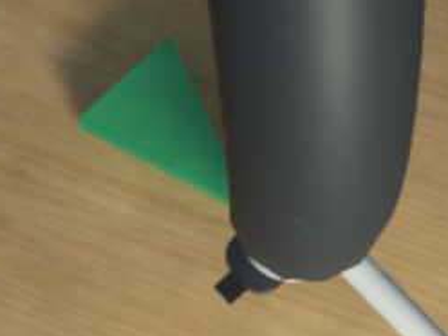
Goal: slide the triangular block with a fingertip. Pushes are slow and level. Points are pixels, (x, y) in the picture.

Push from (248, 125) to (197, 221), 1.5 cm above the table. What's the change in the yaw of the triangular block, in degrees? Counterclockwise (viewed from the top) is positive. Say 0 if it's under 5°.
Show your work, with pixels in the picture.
In the picture, it goes mostly down.
The center of mass is at (166, 125).
The push's line passes right of the center of mass.
Pushing down, right of the center of mass, turns it clockwise.
Answer: -35
